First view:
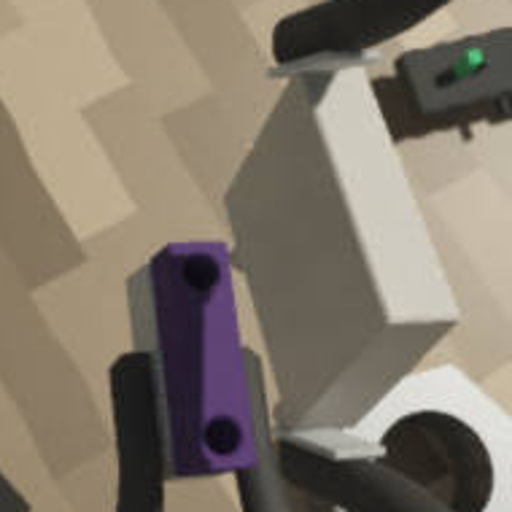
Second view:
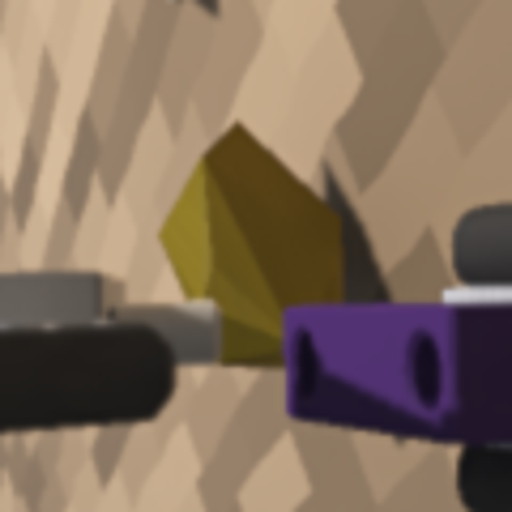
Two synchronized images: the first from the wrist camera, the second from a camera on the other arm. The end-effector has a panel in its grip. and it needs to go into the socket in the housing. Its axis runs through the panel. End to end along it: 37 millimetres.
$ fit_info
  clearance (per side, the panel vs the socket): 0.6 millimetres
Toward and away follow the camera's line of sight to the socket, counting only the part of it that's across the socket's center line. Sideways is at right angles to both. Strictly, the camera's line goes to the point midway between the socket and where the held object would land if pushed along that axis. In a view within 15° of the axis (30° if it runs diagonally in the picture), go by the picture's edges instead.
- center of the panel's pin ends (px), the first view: (263, 337)
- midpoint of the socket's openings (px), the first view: (212, 352)
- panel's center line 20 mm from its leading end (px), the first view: (318, 261)
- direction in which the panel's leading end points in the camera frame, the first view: [-0.21, 0.54, 0.81]
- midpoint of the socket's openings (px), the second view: (357, 368)
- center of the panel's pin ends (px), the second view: (220, 330)
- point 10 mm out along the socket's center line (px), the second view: (235, 373)
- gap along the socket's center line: 11.1 mm
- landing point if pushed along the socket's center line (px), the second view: (356, 326)
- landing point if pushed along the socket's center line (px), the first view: (233, 351)
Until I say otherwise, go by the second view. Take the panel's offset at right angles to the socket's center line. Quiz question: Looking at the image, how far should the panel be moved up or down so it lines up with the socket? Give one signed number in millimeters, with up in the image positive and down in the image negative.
-3.3 mm
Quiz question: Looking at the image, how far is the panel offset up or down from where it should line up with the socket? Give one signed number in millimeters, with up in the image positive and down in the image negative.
+3.3 mm
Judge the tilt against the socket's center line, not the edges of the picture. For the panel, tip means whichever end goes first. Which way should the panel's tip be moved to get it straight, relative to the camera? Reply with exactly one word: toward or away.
away
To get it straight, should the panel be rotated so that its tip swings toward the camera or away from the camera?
Away from the camera
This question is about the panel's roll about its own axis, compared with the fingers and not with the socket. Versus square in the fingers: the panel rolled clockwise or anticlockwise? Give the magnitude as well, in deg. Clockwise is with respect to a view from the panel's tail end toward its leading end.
0 degrees
